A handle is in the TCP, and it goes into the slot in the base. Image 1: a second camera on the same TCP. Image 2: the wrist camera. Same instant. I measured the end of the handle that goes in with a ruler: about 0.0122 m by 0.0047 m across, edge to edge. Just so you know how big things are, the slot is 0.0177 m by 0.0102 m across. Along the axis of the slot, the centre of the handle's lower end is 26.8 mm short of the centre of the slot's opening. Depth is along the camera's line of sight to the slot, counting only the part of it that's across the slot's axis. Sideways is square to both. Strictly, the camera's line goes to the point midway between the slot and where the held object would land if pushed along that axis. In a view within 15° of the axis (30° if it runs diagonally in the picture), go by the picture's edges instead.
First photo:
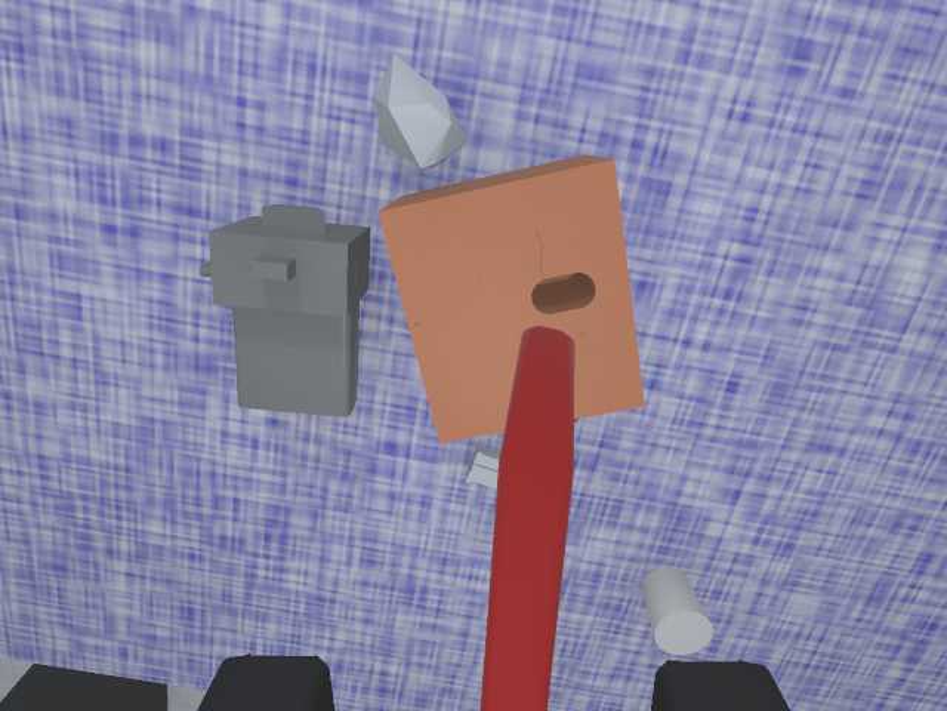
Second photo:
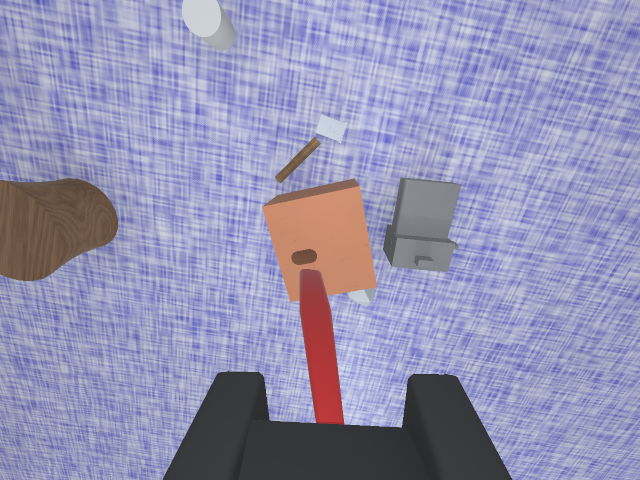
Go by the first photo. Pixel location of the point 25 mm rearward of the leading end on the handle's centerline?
[543, 390]
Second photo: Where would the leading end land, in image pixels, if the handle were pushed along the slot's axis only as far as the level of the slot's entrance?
[314, 253]
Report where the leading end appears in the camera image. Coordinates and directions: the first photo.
[548, 333]
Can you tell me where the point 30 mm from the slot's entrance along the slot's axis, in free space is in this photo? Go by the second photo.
[298, 278]
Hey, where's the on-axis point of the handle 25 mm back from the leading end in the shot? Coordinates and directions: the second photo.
[312, 287]
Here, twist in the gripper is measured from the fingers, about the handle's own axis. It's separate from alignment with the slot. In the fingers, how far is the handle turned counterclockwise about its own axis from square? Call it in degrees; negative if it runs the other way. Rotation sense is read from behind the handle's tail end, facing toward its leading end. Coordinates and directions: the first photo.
-10
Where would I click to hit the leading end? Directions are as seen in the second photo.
[310, 271]
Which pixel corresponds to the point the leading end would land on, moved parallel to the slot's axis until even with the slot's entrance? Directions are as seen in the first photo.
[538, 302]
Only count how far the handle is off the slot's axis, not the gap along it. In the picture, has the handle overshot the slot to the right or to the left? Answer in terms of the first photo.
It has overshot to the left.
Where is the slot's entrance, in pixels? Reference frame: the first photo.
[563, 293]
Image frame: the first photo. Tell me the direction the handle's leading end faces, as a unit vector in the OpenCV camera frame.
[0.16, -0.48, 0.86]
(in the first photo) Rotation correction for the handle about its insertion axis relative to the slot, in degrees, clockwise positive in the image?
-22
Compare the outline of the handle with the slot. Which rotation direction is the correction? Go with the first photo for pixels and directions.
Counterclockwise
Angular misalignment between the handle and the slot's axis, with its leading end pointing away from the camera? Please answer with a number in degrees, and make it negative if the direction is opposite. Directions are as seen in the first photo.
-5
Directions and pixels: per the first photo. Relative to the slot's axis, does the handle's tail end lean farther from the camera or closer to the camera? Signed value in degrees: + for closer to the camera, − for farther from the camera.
-5
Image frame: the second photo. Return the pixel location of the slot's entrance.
[304, 257]
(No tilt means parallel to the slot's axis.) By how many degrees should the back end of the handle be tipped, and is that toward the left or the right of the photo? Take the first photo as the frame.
10°, toward the right.
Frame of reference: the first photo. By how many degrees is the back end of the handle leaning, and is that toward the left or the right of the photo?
10°, toward the left.
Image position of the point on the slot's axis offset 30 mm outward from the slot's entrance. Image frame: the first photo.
[580, 327]
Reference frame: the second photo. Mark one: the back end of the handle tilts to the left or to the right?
right
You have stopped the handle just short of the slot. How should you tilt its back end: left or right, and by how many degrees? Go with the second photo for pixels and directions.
Left, 5°
